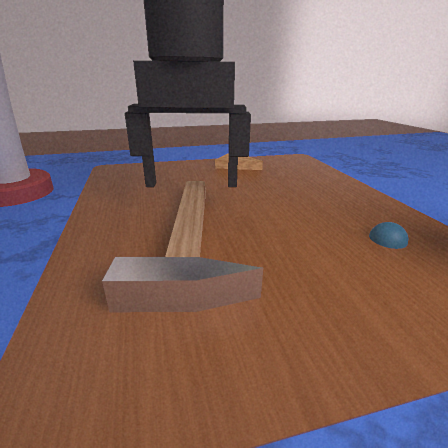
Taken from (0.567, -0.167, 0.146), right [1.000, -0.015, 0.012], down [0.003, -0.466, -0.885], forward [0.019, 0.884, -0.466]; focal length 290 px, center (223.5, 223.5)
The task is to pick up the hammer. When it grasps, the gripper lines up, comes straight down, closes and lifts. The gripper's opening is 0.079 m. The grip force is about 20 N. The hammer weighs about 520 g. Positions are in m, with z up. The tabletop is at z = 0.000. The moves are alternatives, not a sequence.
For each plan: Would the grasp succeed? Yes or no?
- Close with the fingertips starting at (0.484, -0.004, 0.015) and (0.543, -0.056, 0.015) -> No
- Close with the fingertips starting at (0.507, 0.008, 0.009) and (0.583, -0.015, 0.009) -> No
